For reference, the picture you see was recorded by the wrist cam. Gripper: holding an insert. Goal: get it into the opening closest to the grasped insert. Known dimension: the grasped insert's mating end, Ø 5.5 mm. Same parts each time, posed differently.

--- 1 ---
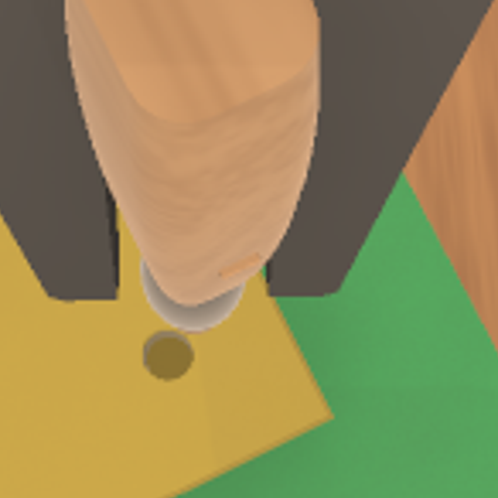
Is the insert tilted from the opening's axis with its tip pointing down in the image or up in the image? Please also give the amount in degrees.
0 deg
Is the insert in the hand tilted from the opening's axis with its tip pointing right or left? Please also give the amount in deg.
0 deg
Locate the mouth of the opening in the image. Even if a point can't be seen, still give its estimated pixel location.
(167, 354)

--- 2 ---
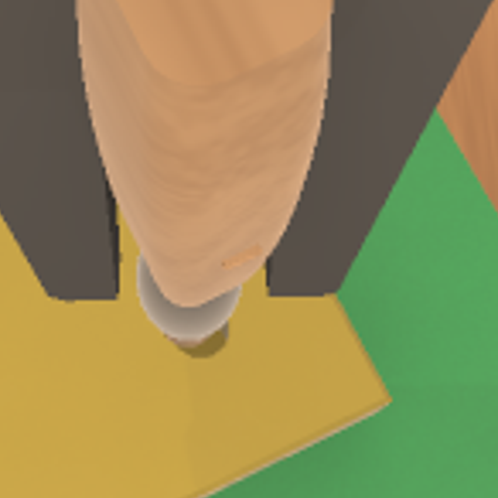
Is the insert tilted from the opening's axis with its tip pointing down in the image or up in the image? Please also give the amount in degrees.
Up, 5 deg
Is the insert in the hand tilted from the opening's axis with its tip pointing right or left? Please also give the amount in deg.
Left, 1 deg
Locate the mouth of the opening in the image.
(200, 329)

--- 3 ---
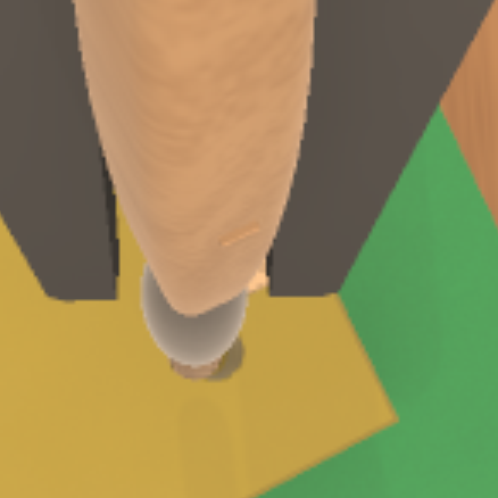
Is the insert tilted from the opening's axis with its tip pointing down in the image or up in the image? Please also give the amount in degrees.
Down, 11 deg
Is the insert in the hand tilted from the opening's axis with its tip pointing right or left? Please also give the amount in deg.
Right, 9 deg
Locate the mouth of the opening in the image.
(215, 351)

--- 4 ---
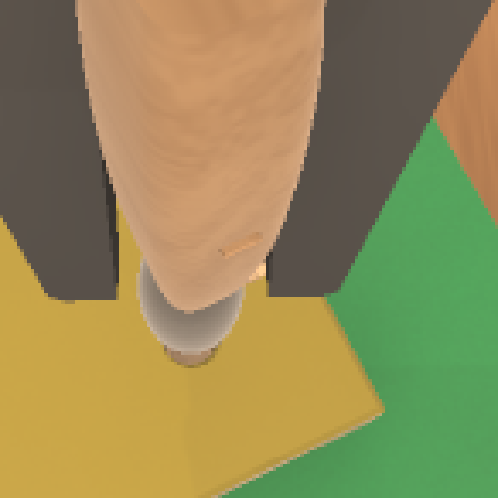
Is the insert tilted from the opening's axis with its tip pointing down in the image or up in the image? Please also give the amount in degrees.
Up, 2 deg
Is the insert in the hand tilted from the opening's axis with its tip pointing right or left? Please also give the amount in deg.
Left, 1 deg
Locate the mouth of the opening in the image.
(191, 337)

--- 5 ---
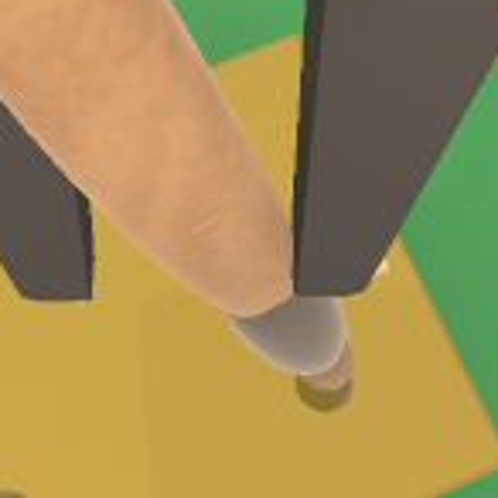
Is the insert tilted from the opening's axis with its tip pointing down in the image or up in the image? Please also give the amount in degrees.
Down, 2 deg
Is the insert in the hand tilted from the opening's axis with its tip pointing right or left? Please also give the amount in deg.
Right, 16 deg
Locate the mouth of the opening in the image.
(324, 382)

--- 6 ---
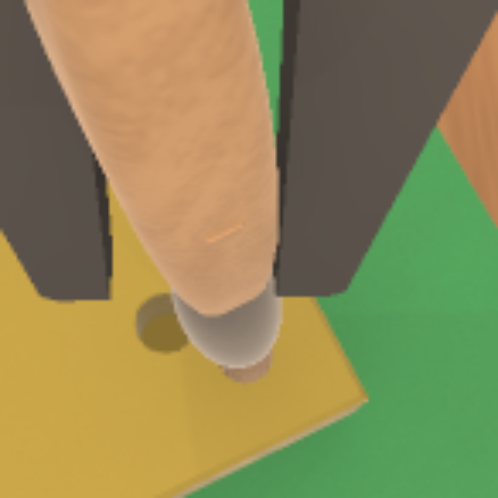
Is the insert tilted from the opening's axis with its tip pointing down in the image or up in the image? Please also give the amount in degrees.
0 deg
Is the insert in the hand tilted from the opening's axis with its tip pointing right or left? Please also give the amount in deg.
Right, 6 deg
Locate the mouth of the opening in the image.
(165, 322)

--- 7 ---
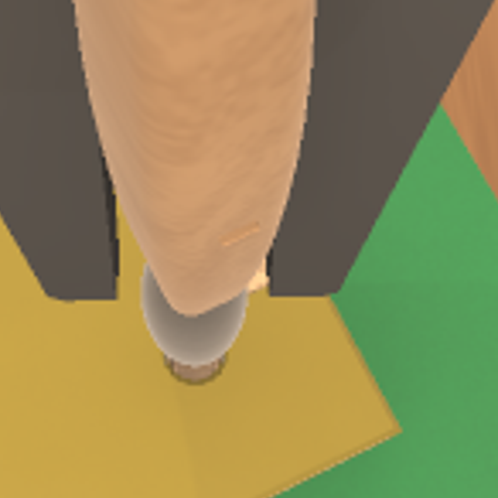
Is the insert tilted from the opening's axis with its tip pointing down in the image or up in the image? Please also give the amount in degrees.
0 deg
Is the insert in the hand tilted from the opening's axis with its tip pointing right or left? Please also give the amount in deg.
0 deg
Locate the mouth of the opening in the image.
(194, 353)

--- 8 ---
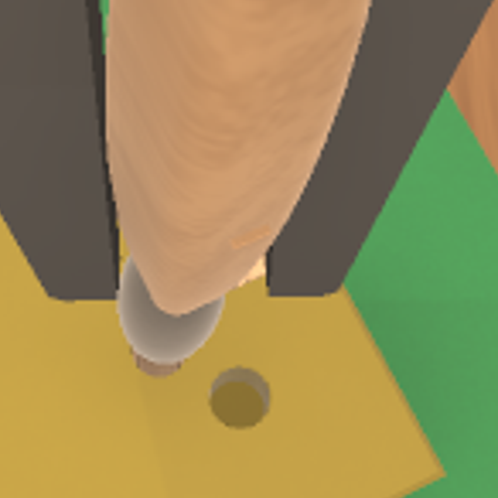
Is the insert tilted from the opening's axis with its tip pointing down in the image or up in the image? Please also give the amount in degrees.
0 deg
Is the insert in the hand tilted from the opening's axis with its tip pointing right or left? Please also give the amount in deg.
Left, 4 deg
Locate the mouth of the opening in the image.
(239, 396)
